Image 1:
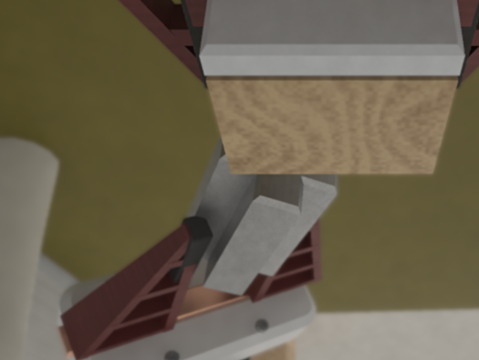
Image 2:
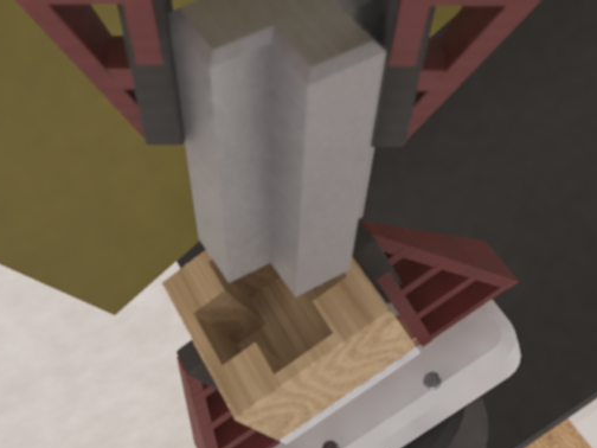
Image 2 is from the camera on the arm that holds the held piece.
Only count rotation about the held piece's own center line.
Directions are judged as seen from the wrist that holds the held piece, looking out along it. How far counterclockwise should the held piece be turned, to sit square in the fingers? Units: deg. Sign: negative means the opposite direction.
-31
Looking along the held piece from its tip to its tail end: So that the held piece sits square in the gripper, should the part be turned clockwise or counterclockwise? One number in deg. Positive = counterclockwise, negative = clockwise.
31
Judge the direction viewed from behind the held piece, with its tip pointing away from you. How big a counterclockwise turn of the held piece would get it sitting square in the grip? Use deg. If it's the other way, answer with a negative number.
-31
